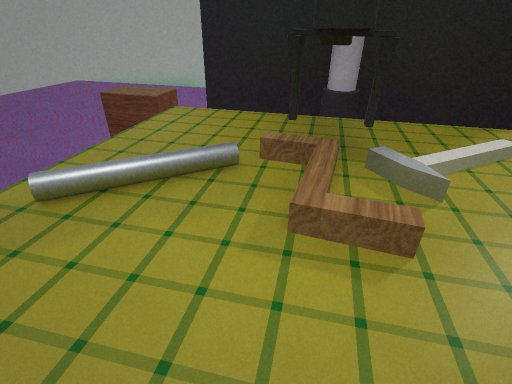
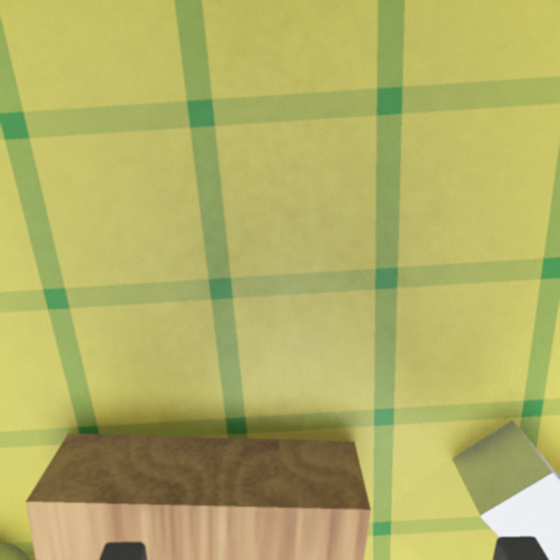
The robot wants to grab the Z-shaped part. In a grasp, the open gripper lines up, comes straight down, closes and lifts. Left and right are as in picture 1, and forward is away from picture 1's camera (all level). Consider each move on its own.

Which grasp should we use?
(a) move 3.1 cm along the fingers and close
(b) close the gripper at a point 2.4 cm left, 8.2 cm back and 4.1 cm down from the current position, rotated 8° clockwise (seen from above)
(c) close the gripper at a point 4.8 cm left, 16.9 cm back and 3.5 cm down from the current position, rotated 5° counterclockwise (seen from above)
(b)

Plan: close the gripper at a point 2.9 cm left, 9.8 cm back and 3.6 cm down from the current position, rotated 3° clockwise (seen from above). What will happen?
It's held firmly, and lifts cleanly.

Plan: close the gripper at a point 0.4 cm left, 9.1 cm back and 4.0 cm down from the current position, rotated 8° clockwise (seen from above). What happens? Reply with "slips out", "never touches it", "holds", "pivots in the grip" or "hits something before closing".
holds
